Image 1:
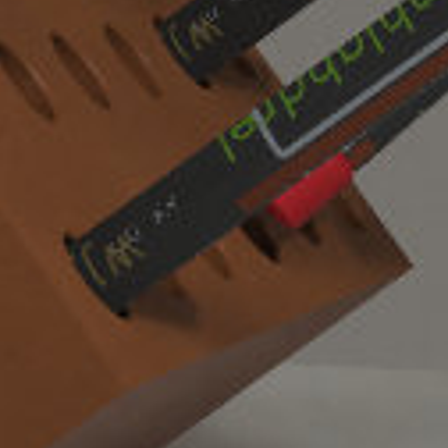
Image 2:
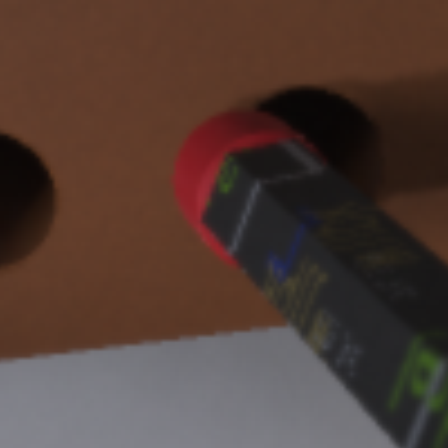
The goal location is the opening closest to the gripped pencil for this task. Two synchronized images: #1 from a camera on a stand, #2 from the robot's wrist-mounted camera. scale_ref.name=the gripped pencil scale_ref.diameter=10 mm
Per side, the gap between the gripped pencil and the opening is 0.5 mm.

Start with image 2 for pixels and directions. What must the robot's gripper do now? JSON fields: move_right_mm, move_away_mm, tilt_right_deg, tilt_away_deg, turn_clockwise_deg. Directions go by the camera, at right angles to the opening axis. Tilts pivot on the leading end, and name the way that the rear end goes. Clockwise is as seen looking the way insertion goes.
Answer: {"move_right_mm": 5.0, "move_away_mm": 0.0, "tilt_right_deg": -13, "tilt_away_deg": 9, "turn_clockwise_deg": 0}
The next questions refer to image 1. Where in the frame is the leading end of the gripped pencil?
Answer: [262, 204]
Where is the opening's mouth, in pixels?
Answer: [251, 224]
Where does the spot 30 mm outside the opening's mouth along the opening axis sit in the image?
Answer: [447, 82]
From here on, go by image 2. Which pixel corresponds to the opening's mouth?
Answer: [307, 160]
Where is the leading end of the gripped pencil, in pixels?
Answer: [238, 174]
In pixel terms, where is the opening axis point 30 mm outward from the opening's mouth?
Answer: [305, 315]
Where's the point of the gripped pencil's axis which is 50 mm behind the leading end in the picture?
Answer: [419, 351]
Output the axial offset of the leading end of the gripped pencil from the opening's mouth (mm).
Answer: 4 mm
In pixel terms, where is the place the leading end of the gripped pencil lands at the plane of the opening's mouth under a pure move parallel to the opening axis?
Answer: [240, 157]
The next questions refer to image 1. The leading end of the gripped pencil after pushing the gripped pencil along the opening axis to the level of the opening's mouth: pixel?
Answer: [238, 221]
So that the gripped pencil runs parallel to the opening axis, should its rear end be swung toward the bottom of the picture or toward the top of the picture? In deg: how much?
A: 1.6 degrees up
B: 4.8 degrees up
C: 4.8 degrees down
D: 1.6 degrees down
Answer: C
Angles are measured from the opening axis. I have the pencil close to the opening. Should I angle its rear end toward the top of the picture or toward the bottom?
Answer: Bottom
